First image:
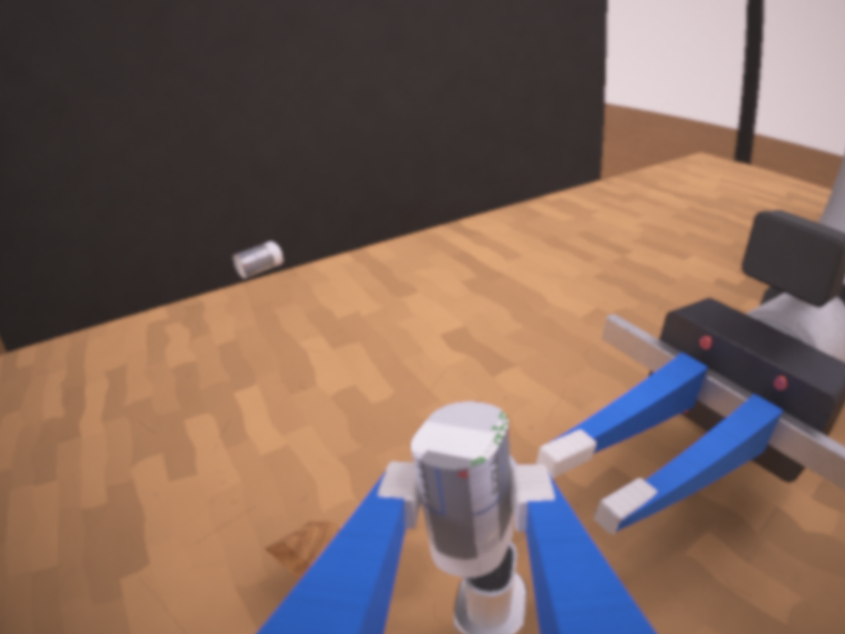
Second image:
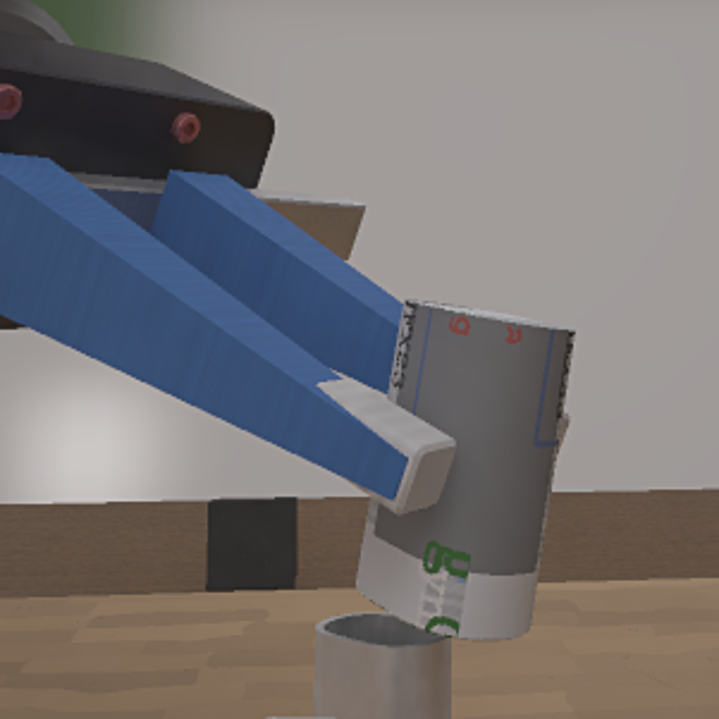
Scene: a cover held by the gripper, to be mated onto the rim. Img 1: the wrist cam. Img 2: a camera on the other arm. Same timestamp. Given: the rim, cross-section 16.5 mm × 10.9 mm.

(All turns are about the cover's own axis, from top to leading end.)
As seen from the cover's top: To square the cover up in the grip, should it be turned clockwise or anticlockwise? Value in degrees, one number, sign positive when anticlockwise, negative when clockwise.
+19.7
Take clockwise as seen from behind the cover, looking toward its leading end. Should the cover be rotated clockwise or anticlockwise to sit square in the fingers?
Anticlockwise
